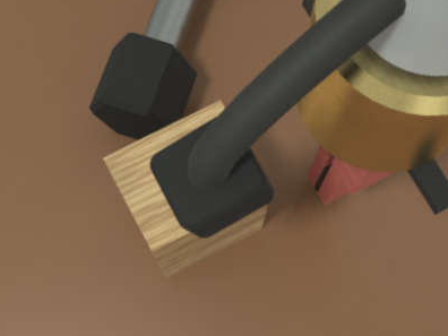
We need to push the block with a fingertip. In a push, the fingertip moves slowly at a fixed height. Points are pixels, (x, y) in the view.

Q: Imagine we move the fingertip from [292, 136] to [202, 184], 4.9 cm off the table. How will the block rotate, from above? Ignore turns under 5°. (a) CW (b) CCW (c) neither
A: c
